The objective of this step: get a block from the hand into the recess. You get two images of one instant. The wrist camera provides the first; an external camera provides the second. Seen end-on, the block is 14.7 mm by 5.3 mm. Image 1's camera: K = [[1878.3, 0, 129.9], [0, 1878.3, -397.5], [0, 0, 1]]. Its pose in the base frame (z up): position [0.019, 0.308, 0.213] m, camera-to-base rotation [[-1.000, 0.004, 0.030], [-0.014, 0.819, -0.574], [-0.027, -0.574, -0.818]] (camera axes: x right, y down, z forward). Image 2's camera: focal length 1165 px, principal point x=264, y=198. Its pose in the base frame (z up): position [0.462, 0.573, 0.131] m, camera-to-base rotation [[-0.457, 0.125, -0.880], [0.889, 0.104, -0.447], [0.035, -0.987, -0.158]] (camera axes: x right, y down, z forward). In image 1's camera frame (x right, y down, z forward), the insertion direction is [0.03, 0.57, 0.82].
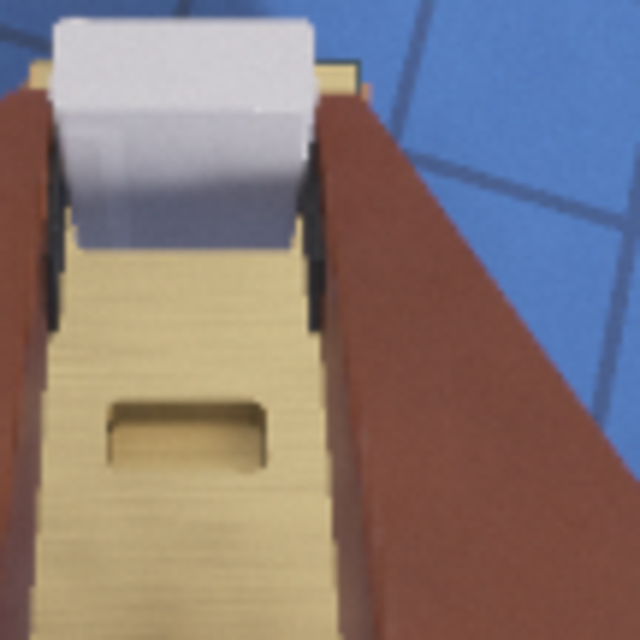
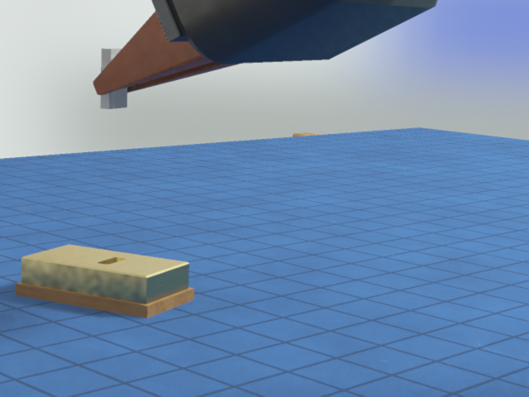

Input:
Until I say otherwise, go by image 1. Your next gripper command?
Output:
It's lined up and straight, so push it straight in.
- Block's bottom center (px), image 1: x=184, y=212
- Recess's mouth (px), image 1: x=186, y=436
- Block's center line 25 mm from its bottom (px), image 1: x=183, y=77
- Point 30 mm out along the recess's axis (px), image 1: x=185, y=362
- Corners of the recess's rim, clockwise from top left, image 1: x=106, y=400, x=266, y=401, x=268, y=472, x=105, y=471
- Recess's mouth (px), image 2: x=111, y=260
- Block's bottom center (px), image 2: x=113, y=108
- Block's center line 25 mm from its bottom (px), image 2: x=114, y=53
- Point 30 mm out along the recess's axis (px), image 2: x=112, y=197
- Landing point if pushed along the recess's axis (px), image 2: x=111, y=260
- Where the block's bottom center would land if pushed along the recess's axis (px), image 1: x=186, y=434
